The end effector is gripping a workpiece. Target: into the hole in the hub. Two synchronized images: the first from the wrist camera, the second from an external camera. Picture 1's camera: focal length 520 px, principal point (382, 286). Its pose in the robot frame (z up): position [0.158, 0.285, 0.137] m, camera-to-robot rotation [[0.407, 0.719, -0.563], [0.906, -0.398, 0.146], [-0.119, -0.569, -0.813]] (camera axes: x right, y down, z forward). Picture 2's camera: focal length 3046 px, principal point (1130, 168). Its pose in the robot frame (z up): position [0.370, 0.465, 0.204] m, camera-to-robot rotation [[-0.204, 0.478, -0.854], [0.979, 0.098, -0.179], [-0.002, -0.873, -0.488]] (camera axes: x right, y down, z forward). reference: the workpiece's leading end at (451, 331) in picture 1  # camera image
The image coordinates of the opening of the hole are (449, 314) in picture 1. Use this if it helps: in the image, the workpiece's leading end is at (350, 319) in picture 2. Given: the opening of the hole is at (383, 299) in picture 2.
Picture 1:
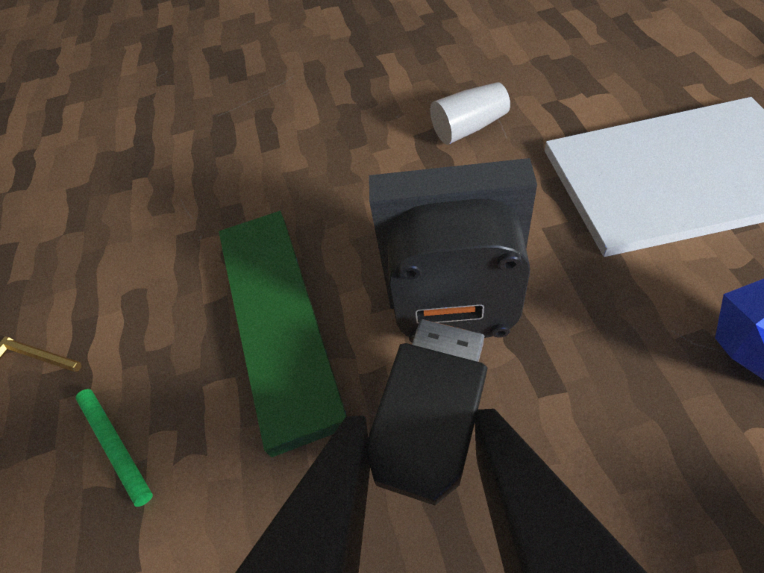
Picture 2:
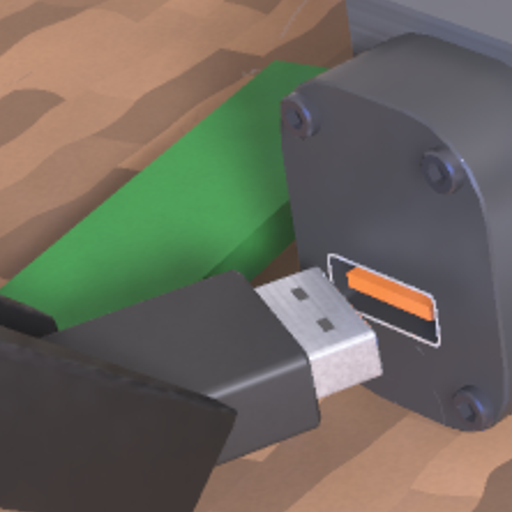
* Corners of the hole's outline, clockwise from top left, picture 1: (416, 310), (482, 305), (481, 318), (418, 323)
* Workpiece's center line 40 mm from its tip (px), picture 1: (406, 485)
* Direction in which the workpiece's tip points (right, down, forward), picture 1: [0.31, -0.82, 0.47]
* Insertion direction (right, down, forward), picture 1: [-0.02, -0.82, 0.58]
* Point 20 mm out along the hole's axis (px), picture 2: (249, 377)
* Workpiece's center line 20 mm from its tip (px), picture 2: (182, 381)
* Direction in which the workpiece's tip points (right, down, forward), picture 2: [0.82, -0.32, 0.48]
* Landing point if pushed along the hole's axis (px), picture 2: (383, 299)
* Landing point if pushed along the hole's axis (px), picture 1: (449, 314)
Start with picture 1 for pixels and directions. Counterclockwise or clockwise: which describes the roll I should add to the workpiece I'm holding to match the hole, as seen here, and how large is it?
Counterclockwise, 2.0°.
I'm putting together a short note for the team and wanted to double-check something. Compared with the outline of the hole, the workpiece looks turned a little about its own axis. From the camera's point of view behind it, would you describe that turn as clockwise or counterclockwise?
Clockwise
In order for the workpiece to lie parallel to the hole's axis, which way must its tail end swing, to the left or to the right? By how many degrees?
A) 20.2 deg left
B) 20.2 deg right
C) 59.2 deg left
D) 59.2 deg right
B
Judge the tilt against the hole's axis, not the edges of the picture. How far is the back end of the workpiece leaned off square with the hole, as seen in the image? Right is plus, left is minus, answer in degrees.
-20.2°
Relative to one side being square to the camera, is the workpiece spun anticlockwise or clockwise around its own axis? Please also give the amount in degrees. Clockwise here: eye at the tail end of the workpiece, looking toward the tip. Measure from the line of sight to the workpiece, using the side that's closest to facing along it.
Anticlockwise, 6.0 deg
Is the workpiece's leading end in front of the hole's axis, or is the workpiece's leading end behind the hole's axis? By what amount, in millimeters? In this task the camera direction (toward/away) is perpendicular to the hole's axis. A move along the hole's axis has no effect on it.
0.0 mm
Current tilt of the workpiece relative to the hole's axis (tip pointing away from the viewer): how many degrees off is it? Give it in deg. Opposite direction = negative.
-1.9
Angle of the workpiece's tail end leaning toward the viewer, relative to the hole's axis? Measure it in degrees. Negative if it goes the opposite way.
-1.9
